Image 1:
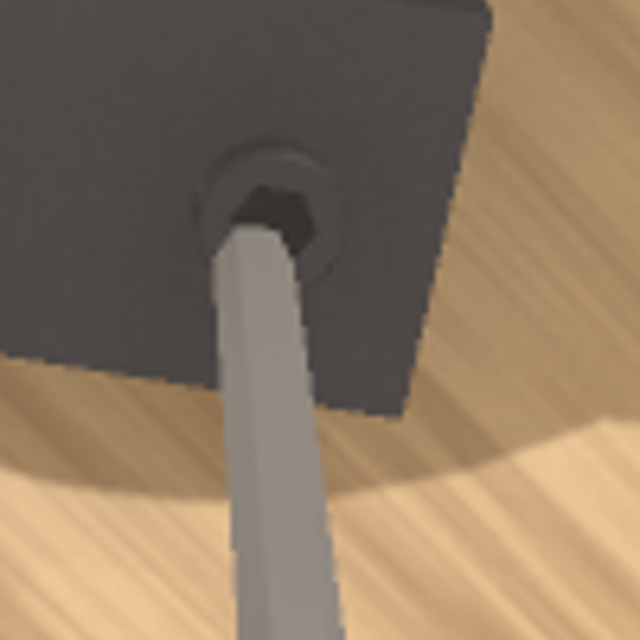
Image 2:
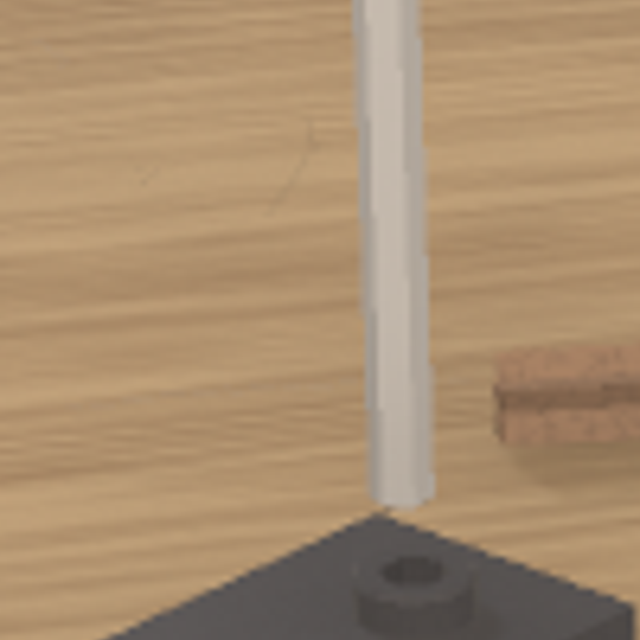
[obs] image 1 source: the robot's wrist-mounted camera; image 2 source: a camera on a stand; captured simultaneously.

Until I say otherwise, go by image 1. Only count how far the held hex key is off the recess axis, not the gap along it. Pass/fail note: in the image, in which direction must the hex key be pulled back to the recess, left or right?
Right
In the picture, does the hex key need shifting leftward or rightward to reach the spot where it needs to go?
It needs shifting rightward.
